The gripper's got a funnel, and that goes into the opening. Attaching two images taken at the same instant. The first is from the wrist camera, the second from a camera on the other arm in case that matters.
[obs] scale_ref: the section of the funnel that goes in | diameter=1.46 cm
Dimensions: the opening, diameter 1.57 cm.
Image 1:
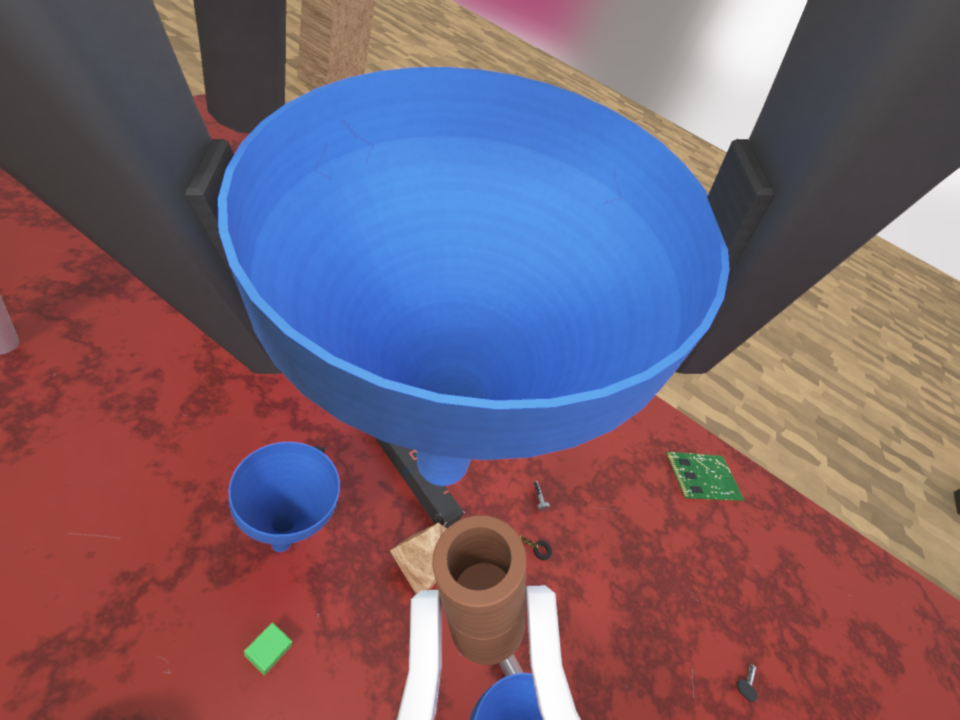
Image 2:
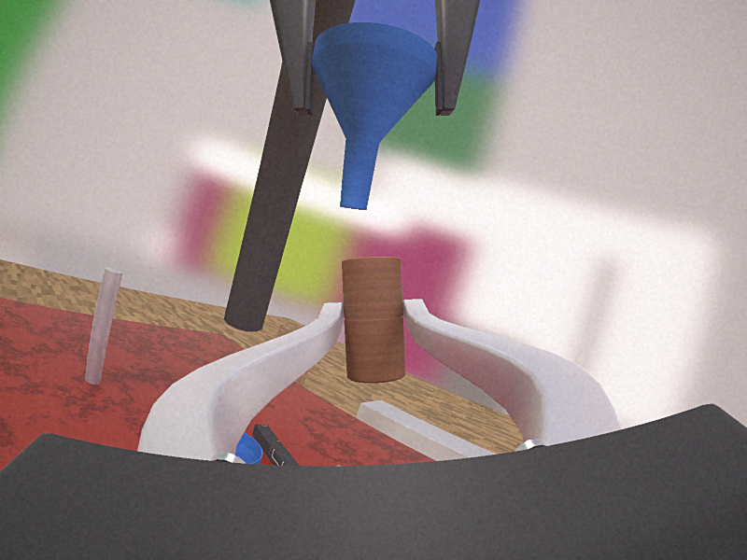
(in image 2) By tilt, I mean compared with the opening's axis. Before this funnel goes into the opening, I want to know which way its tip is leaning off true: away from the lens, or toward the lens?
Away from the lens

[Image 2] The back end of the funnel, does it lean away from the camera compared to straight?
No

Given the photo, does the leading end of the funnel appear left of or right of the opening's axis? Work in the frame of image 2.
left

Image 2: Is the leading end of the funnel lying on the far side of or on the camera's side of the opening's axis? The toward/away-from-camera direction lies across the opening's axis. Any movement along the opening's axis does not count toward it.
far side

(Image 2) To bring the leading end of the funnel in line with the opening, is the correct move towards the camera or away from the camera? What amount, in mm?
towards, 12.0 mm

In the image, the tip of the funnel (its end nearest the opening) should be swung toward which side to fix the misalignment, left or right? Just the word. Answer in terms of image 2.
right
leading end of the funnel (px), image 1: (442,461)
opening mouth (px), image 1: (478,557)
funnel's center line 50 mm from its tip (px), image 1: (465,322)
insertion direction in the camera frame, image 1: [0.06, 0.71, 0.70]
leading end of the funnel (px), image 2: (353,208)
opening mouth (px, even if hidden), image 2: (371,260)
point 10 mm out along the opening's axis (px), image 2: (370,234)
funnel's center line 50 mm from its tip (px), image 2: (368,97)
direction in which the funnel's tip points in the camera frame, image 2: [-0.13, 0.98, 0.13]
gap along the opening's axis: 23.7 mm
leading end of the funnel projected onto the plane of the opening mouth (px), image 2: (355,263)
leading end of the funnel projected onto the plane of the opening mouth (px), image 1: (452,513)
